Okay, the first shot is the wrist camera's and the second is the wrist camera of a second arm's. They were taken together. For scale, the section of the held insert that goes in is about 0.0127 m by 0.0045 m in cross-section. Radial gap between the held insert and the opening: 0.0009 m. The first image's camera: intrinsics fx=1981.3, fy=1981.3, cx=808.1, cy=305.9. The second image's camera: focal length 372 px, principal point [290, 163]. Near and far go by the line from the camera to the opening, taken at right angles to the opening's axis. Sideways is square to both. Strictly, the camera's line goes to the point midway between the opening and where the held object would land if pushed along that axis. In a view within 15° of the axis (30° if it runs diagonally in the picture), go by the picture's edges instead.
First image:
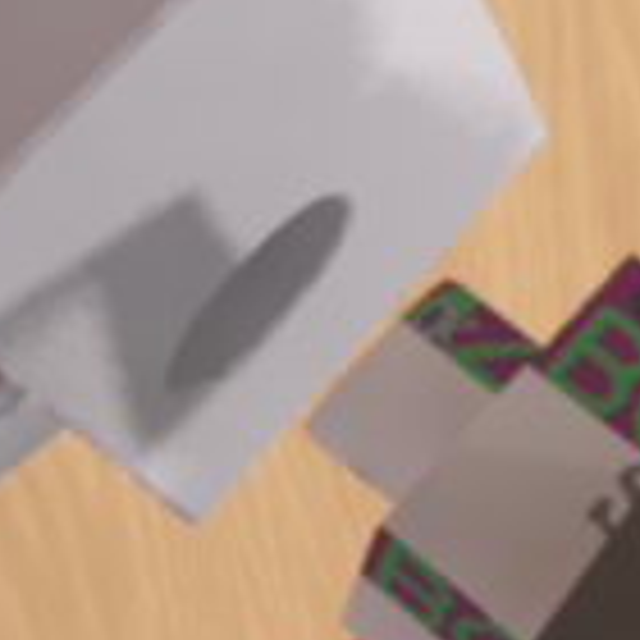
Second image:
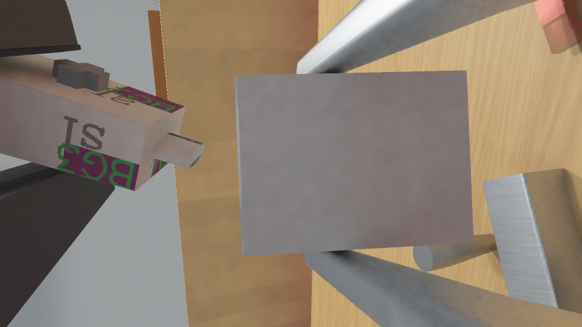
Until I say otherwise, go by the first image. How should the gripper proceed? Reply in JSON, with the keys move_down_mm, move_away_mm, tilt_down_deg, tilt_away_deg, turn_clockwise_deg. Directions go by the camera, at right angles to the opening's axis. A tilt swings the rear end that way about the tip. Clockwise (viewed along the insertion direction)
{"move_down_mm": 1.2, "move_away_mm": 2.2, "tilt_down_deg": -2, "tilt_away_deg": -20, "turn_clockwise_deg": -19}
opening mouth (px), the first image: [261, 294]
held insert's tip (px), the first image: [377, 350]
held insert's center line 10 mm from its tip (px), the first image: [523, 464]
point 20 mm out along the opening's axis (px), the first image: [519, 482]
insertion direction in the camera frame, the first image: [-0.78, -0.50, 0.38]
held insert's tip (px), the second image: [196, 155]
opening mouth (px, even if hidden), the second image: [240, 142]
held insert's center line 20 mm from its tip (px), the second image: [105, 126]
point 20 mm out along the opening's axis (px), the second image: [144, 146]
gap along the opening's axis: 10 mm
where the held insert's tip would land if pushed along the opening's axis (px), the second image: [241, 153]
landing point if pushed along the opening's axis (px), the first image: [257, 263]
